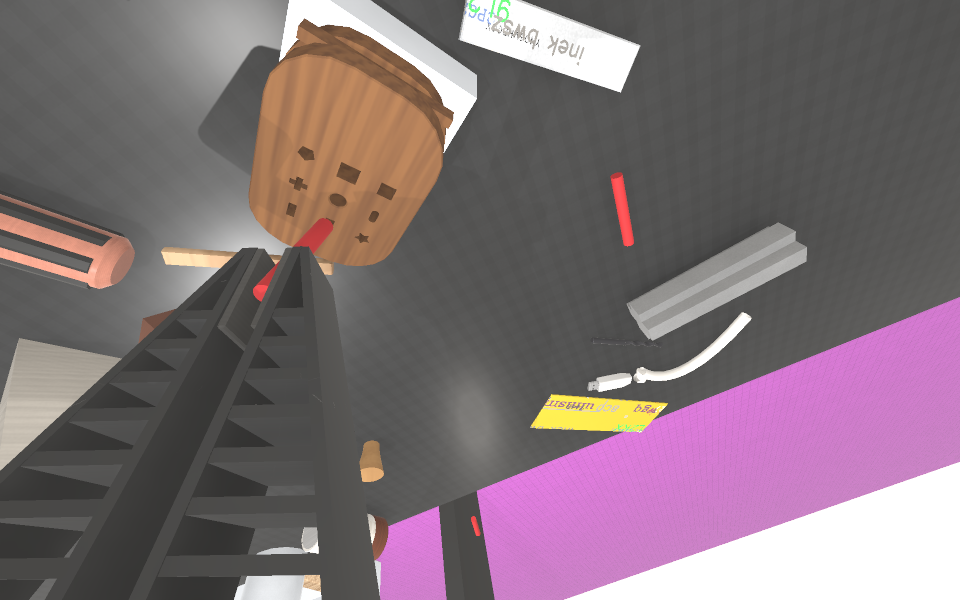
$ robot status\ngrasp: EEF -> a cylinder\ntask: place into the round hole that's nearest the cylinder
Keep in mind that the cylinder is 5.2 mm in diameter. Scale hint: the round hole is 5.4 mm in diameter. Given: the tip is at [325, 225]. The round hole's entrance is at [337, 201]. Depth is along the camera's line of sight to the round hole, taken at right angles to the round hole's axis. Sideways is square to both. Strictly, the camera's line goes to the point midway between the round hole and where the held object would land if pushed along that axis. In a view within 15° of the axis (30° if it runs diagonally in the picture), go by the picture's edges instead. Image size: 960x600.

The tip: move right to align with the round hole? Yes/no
yes
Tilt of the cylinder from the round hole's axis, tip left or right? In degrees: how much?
10° right
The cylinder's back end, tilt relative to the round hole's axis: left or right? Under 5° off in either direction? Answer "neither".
left
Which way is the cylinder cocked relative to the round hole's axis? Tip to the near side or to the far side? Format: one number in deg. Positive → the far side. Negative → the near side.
16
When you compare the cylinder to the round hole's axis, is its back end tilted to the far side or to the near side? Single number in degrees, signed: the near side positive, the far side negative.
16
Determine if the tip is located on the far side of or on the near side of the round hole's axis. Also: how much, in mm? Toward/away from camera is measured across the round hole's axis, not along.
2.6 mm to the far side
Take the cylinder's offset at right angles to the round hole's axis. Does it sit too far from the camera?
Yes.
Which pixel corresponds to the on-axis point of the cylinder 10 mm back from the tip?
[313, 239]
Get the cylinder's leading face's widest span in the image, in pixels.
18
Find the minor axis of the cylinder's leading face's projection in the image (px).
14
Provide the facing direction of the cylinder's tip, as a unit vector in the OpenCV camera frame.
[0.00, -0.57, 0.82]
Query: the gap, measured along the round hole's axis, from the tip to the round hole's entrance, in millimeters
10.3
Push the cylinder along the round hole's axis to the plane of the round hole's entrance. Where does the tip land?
[332, 205]
